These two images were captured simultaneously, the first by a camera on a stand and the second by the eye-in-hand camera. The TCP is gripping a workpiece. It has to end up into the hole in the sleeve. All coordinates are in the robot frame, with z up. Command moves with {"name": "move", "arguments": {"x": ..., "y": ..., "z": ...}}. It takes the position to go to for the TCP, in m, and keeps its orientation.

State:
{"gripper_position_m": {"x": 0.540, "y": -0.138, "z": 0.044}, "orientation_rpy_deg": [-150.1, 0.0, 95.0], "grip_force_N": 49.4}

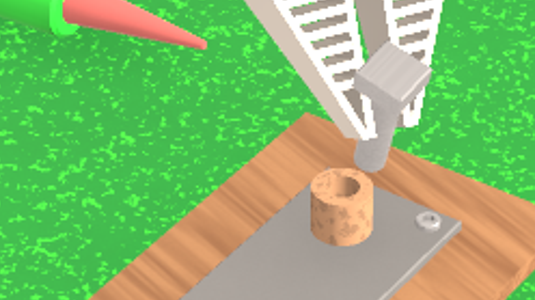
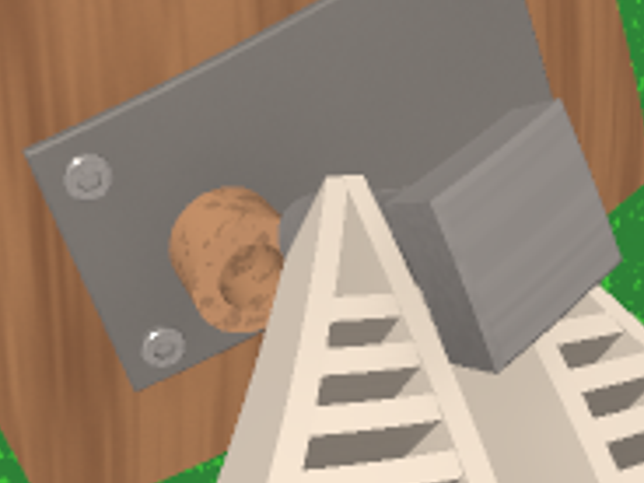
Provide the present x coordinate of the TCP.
0.540
